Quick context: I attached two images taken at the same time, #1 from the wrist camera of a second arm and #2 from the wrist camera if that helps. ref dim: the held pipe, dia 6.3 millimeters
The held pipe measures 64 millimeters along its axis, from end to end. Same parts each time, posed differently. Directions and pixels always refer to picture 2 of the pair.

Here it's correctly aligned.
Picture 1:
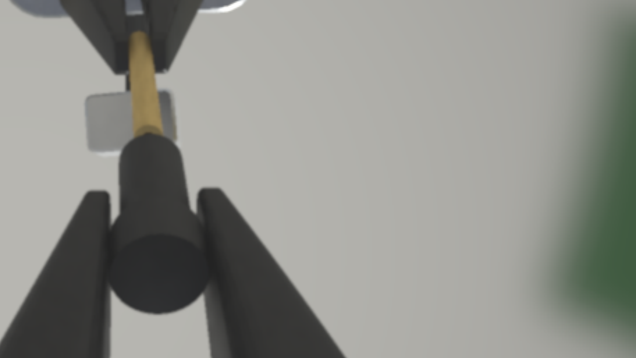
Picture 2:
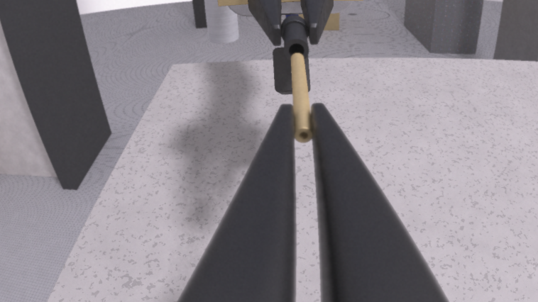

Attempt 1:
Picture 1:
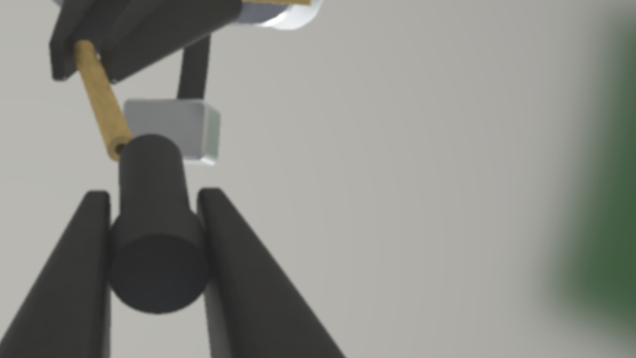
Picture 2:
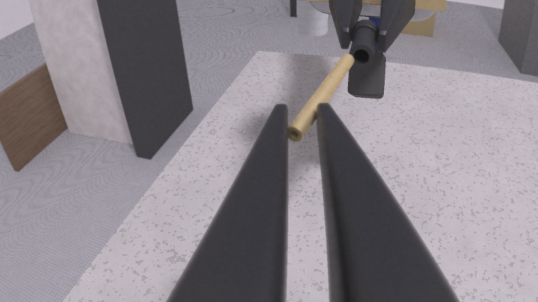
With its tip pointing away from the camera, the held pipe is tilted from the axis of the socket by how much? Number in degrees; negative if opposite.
-2.3
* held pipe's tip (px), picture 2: (347, 59)
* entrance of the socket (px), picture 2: (361, 56)

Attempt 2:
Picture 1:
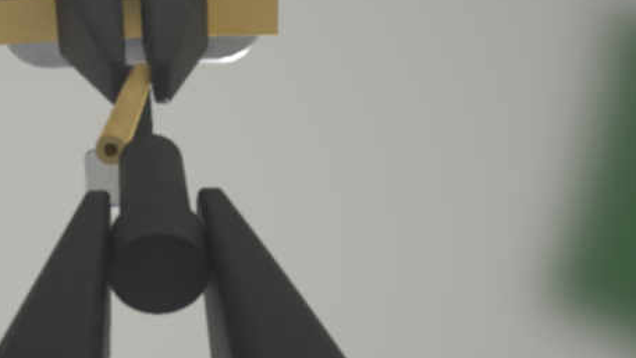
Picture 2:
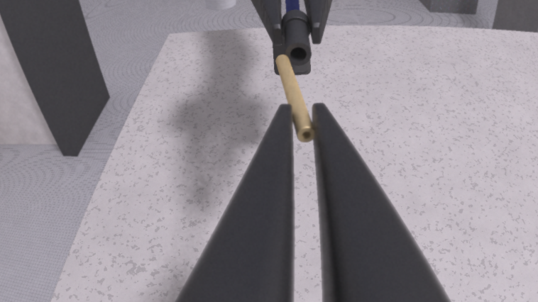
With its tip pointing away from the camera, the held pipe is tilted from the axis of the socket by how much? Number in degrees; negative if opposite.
7.3
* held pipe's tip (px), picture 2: (282, 60)
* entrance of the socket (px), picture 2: (298, 54)
